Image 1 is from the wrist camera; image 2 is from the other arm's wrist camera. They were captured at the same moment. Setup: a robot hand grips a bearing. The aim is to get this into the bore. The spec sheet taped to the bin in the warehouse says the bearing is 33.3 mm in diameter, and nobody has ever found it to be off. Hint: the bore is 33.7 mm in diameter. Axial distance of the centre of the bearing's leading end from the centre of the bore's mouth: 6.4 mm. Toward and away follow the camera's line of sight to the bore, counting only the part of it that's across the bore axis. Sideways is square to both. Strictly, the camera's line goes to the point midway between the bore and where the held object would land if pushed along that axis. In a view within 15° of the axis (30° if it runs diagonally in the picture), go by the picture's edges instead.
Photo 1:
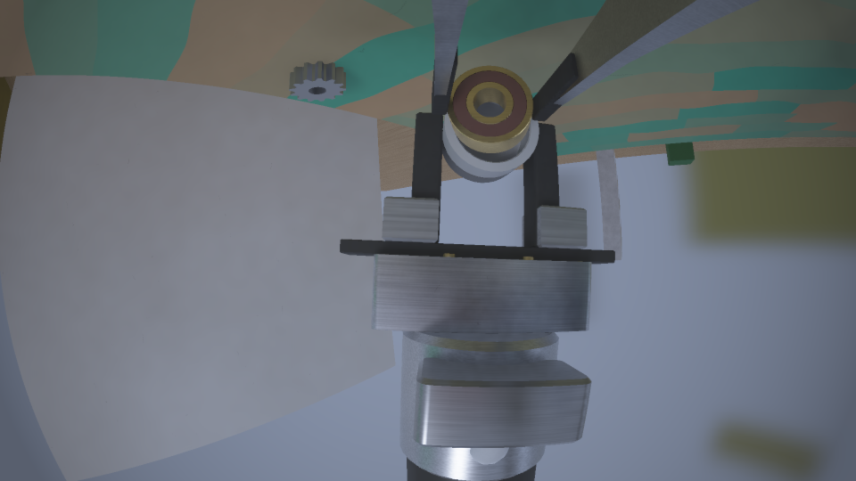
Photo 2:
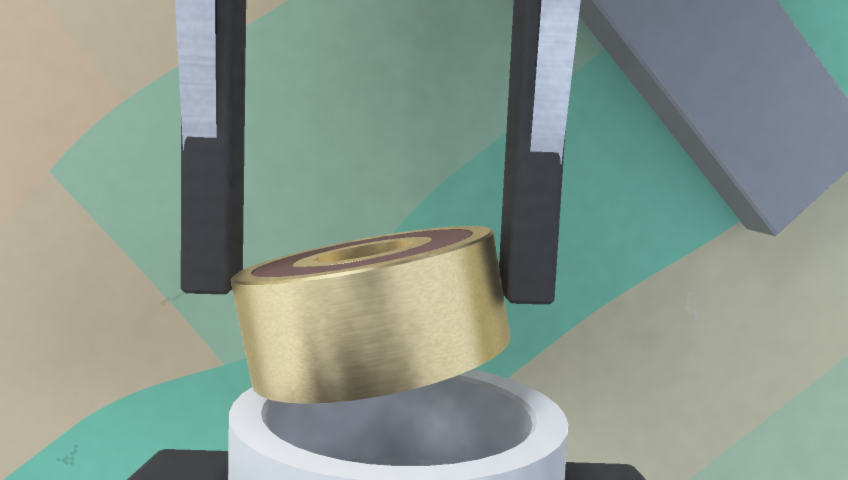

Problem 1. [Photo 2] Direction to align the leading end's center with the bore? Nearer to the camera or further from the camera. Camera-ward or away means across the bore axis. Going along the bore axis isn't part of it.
Nearer

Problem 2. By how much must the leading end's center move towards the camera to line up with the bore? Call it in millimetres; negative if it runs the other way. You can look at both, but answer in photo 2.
1.6

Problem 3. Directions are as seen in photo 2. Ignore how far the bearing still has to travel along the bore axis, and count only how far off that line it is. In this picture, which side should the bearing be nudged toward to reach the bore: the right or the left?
It should be nudged toward the right.

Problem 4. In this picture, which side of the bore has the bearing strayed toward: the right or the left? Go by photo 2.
It has strayed toward the left.

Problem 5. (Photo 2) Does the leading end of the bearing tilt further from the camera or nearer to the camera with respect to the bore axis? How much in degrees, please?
Nearer, 1 degree

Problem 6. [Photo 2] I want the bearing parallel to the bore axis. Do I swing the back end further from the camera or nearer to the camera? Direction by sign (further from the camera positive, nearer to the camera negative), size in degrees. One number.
-1

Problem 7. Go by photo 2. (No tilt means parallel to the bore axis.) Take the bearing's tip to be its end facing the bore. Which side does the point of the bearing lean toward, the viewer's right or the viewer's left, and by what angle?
The viewer's right, 12°

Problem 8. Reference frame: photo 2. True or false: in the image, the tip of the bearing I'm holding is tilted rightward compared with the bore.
True
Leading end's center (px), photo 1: x=490, y=115
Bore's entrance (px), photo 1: x=493, y=124
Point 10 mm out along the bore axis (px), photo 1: x=498, y=116
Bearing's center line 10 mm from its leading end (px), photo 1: x=490, y=106
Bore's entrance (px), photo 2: x=400, y=408
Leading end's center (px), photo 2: x=382, y=355
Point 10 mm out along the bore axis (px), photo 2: x=403, y=332
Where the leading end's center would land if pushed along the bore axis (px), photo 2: x=380, y=403
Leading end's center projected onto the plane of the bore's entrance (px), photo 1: x=487, y=120
